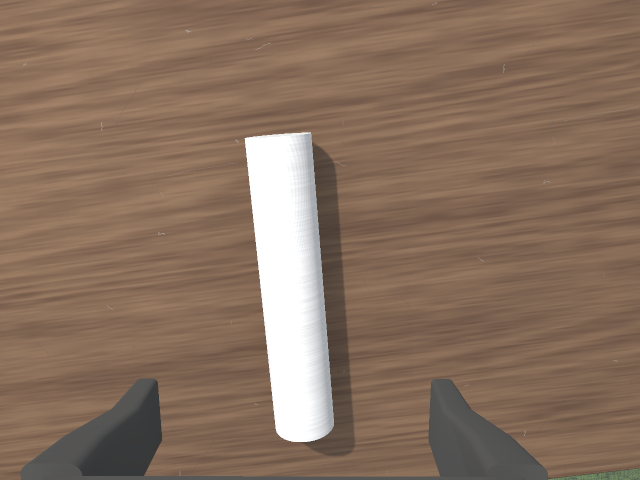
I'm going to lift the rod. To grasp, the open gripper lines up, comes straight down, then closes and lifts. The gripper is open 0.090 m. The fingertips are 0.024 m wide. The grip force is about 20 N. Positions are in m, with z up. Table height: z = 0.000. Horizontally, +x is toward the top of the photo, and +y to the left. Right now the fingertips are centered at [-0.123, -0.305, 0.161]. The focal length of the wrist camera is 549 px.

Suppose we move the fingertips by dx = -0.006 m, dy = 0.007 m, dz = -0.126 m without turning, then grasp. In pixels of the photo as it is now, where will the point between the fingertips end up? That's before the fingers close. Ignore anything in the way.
[294, 301]

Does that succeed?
No.

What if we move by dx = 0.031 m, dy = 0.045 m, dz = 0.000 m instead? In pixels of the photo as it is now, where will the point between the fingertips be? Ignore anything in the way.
[154, 323]

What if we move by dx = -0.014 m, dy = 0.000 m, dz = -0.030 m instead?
[299, 402]

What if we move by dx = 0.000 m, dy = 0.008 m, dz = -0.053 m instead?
[281, 344]

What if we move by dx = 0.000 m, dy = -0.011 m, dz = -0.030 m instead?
[327, 370]

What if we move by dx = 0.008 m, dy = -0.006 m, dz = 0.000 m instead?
[313, 390]

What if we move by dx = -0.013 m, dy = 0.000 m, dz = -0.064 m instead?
[302, 360]

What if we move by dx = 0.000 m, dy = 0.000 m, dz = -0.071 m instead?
[302, 328]
